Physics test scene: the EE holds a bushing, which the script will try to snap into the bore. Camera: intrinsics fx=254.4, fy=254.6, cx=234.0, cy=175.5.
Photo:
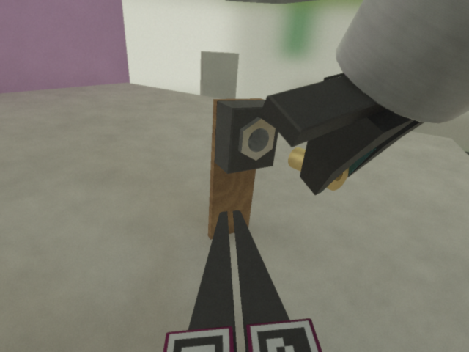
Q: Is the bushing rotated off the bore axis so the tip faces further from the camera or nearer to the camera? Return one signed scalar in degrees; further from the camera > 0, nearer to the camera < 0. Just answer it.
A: -2

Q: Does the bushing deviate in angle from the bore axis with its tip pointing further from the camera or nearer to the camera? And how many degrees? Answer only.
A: 2° nearer

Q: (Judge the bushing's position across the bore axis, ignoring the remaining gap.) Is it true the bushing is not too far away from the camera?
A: No

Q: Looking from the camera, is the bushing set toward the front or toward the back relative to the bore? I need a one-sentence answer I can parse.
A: It is set toward the back.
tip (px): (295, 157)
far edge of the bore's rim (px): (266, 144)
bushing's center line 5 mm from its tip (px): (301, 160)
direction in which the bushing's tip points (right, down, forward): [-0.56, -0.35, 0.75]
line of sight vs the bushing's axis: 51°
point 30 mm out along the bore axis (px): (289, 158)

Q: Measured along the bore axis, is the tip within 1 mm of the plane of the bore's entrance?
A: no
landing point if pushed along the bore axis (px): (277, 147)
